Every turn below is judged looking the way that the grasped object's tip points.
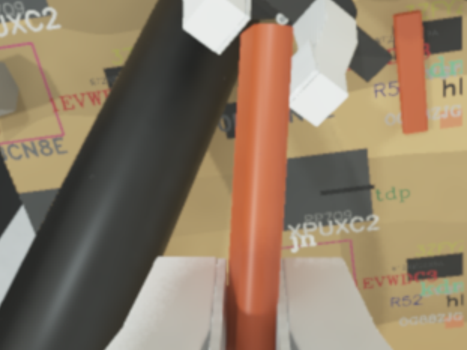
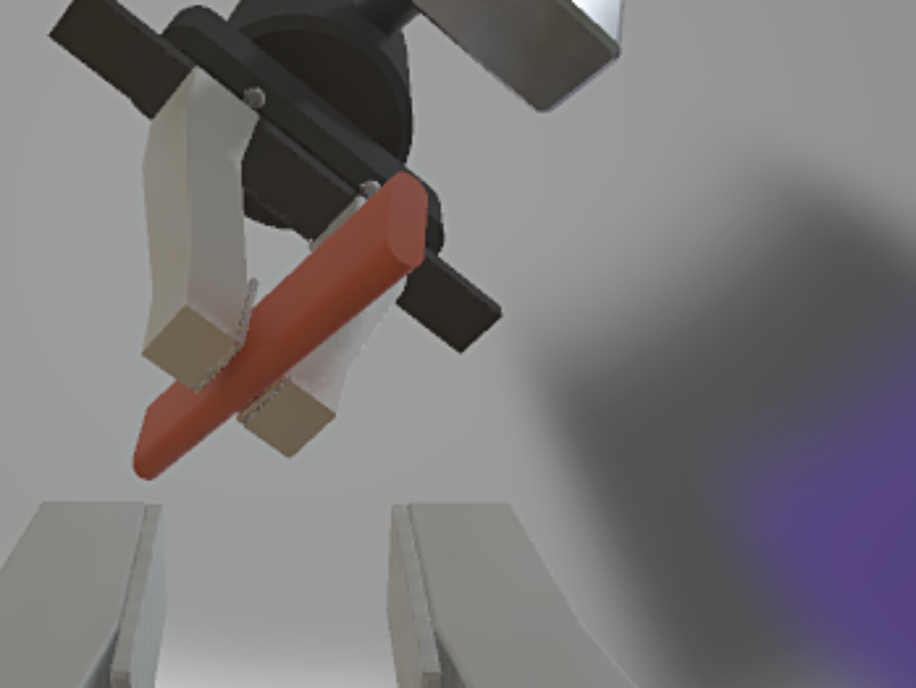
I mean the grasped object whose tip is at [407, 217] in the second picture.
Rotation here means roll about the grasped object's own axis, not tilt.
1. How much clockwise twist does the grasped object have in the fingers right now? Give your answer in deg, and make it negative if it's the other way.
+10.0
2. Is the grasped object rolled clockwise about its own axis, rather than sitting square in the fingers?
yes
